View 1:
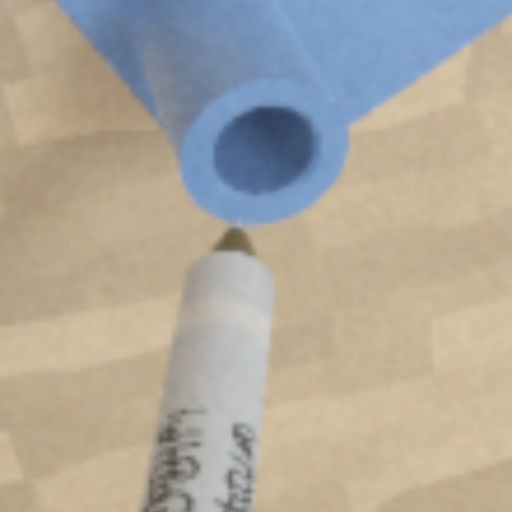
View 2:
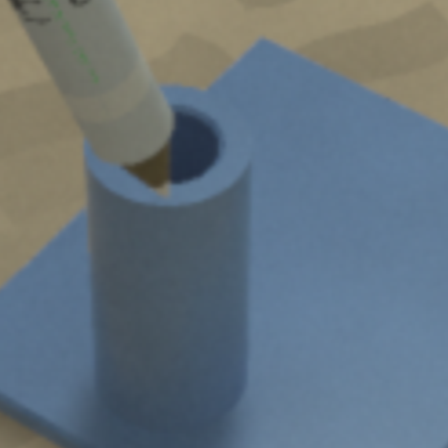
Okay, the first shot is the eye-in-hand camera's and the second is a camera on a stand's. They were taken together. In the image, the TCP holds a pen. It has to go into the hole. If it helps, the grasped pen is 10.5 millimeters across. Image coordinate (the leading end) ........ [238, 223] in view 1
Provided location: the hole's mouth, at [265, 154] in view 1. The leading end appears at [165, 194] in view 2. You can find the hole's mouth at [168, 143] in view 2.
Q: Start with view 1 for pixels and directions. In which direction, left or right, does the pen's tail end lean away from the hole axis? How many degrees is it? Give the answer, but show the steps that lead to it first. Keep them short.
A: Leading end at [238, 223]
30 mm back along its center line: [215, 382]
If it were straight, that would be at [304, 384]
The difference has a component of 80.1 px left
At about 9.41 px/mm, that's 80.1 / 9.41 = 8.5 mm
Its tail end leans asin(8.5 / 30) = 16° that way, so its leading end points right
=> 16° left
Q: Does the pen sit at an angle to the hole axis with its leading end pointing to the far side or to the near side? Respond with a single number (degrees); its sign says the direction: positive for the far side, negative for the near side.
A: 8
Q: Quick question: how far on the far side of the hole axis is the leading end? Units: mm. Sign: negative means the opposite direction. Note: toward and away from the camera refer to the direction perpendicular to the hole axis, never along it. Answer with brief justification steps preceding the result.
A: View 1: leading end at [238, 223], hole at [265, 154]
View 2: leading end at [165, 194], hole at [168, 143]
Let g be the gap along the axis, d the offset away from view 1's camera, and s the offset to the right in view 1
s ≈ -6.5 mm
In view 1 it looks 6.5 mm out along the axis: 0.59 g + 0.81 d + 0.03 s = 6.5
In view 2 it looks -6.2 mm out along the axis: 0.7 g - 0.56 d + 0.45 s = -6.2
Solving: g = 1.2 mm, d = 7.4 mm
=> 7.4
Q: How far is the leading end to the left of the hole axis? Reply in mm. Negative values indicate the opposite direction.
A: 6.5
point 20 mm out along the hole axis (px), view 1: [311, 251]
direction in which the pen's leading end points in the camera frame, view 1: [0.03, -0.38, 0.92]
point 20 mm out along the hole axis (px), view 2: [166, 29]
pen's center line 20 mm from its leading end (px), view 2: [112, 94]
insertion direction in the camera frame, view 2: [-0.01, 0.72, 0.69]
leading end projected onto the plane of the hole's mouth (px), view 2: [165, 200]
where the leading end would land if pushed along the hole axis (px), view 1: [236, 218]
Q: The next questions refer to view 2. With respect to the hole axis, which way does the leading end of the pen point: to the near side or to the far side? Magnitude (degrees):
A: 5° to the far side
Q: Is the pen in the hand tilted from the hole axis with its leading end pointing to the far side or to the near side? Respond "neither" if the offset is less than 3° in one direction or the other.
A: far side
